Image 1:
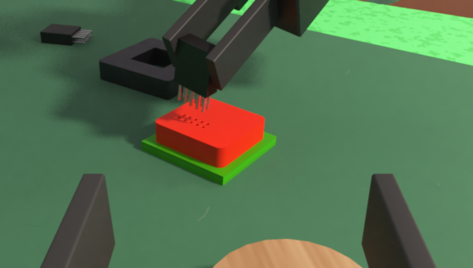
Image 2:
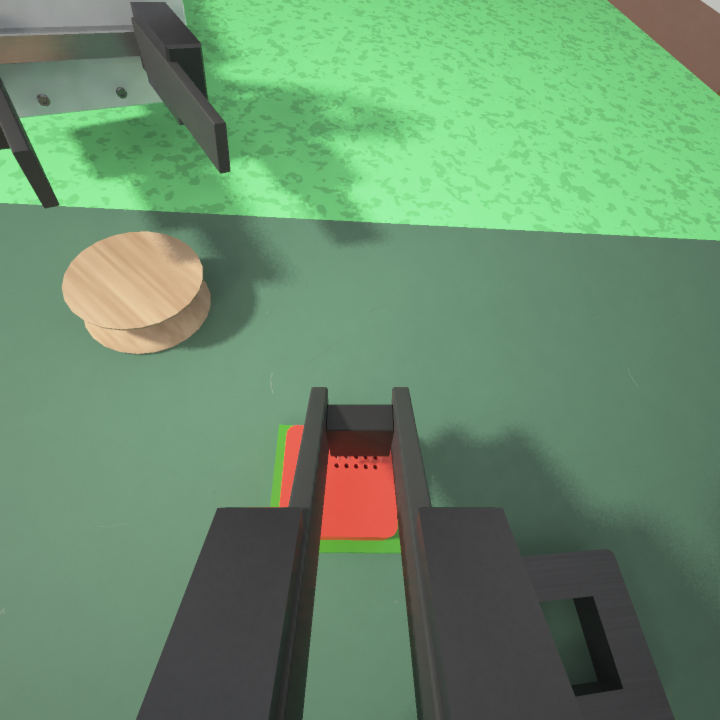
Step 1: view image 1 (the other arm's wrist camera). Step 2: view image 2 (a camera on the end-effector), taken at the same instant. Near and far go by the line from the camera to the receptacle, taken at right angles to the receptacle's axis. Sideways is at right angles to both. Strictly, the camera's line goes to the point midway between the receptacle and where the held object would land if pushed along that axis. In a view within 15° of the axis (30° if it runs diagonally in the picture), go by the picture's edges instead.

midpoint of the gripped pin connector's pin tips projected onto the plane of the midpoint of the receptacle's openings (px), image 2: (356, 461)
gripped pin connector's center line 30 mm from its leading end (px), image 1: (200, 45)
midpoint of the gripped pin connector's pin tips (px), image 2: (360, 453)
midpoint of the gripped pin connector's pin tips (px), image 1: (193, 104)
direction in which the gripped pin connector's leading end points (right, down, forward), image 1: [-0.15, 0.80, 0.58]
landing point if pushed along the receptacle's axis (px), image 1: (192, 120)
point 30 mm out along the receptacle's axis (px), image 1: (193, 60)
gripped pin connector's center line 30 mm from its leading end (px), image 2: (360, 418)
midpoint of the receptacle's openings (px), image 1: (192, 120)

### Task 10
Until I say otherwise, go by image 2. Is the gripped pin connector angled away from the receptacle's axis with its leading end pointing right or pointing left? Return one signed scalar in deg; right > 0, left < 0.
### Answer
+8

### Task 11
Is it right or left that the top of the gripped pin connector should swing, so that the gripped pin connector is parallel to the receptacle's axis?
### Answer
right
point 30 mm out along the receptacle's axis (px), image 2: (370, 432)

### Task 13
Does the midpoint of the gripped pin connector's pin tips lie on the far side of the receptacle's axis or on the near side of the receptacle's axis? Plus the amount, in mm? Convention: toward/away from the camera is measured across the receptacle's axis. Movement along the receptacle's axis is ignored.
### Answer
far side, 0.1 mm

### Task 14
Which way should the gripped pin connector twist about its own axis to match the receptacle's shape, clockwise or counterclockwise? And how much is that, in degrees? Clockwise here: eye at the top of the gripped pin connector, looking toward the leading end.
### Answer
0°
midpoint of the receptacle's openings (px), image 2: (356, 461)
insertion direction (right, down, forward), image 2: [-0.14, 0.50, 0.85]
